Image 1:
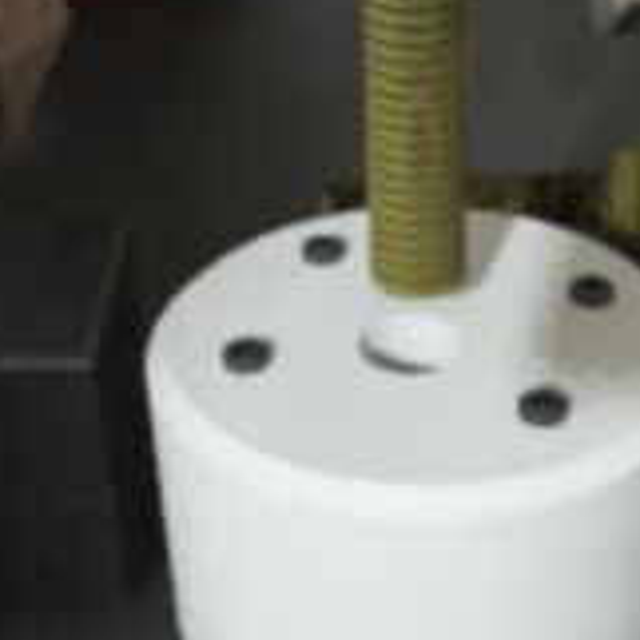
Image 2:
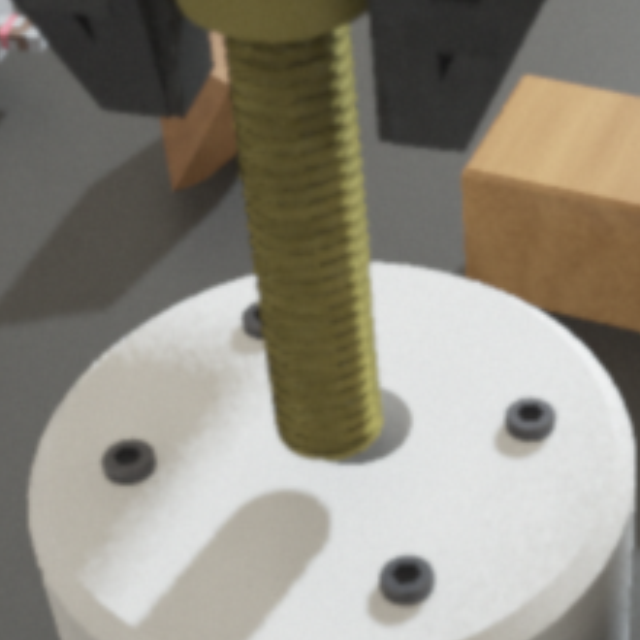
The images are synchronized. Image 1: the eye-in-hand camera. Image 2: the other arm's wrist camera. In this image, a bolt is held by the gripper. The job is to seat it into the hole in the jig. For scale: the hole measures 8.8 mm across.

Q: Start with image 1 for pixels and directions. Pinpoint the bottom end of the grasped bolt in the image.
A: [417, 276]

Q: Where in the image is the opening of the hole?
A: [411, 344]

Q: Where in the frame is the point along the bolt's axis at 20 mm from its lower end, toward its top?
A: [417, 39]

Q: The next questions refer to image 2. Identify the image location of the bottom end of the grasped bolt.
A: [329, 426]

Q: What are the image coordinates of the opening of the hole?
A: [355, 423]

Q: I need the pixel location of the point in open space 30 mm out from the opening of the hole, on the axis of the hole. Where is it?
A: [319, 96]

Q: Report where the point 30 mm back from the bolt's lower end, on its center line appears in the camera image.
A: [291, 78]

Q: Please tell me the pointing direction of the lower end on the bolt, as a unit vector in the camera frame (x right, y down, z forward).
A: [0.00, 0.74, 0.68]

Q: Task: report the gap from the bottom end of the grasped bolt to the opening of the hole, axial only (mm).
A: 3.8 mm

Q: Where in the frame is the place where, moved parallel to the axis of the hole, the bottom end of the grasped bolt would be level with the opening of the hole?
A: [333, 462]

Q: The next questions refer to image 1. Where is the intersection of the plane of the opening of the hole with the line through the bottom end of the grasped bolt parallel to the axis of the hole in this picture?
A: [417, 317]

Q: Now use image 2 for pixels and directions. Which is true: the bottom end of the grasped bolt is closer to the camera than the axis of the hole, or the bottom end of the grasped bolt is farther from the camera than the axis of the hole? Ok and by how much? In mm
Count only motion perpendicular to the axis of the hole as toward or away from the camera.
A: closer, 3.8 mm

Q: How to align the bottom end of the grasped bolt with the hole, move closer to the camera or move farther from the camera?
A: farther

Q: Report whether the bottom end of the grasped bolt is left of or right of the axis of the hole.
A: left
